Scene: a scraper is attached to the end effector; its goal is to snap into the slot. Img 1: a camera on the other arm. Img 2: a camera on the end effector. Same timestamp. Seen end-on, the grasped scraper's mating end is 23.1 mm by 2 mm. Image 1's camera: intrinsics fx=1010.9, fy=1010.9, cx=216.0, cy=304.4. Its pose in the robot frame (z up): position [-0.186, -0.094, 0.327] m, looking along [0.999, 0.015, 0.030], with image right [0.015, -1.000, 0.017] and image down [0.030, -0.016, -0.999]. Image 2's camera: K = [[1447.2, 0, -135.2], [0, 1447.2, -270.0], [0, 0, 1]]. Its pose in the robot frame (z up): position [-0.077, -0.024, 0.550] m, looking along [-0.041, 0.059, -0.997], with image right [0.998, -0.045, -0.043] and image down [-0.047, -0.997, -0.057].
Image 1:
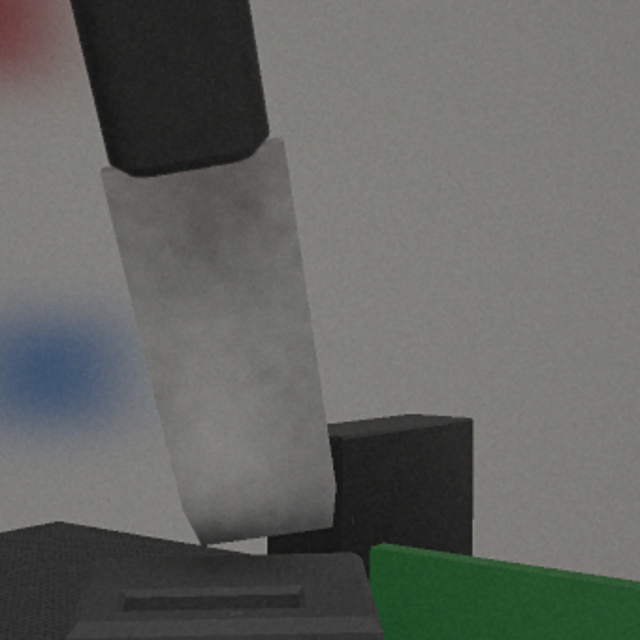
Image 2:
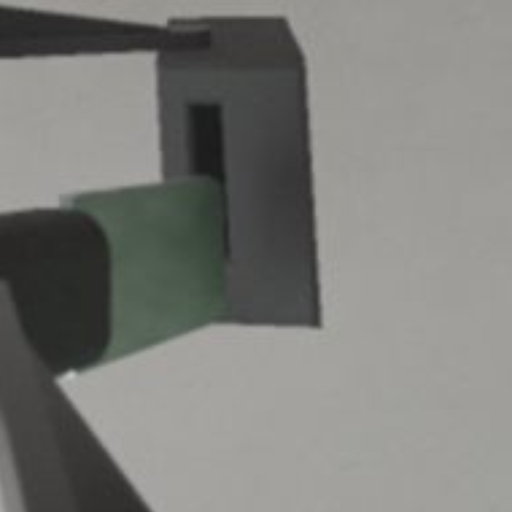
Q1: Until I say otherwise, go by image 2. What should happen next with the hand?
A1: Tilt the scraper's rear end 19° right and 7° toward the bottom of the picture, pivoting on its tip. Shift the scraper 2 mm left and 9 mm toward the top of the picture. Then guide it straight in.

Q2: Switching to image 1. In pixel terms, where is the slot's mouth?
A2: (211, 598)

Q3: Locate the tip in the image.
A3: (266, 534)

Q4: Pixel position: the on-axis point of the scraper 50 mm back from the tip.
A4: (208, 241)

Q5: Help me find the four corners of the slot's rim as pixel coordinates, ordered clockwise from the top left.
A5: (126, 592), (297, 588), (299, 604), (122, 608)

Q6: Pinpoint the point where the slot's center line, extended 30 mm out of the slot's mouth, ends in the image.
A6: (204, 408)

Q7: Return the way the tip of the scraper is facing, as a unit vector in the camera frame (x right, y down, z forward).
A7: [0.17, 0.87, 0.47]

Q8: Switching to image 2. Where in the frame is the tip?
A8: (221, 245)

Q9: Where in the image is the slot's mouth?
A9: (209, 180)

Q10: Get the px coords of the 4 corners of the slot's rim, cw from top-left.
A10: (189, 103), (221, 104), (230, 259), (197, 258)

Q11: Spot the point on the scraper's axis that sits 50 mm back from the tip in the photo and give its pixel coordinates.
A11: (102, 275)

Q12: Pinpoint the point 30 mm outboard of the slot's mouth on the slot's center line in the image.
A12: (209, 220)

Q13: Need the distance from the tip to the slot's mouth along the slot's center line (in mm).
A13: 9 mm

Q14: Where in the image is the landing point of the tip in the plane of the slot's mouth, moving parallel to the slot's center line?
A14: (221, 231)

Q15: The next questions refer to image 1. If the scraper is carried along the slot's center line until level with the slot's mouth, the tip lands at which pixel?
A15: (268, 592)

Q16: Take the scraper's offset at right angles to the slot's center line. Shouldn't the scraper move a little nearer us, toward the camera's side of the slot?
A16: Yes

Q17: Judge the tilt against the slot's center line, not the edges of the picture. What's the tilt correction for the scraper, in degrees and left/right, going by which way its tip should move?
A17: 8° left
